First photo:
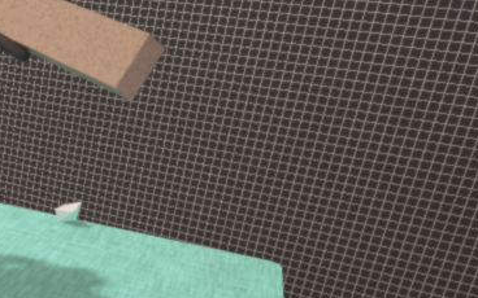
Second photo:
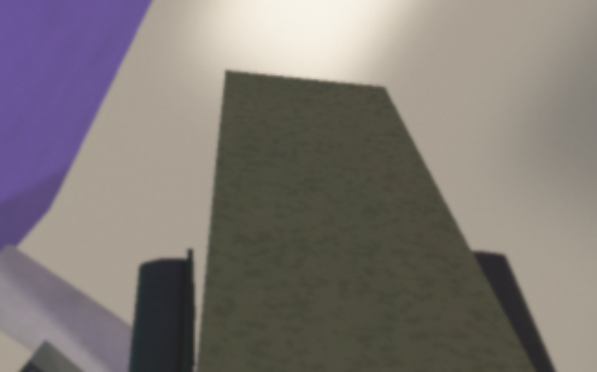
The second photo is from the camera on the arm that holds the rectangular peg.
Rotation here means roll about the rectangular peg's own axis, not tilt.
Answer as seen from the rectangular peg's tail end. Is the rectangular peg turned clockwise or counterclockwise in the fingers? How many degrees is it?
clockwise, 7 degrees
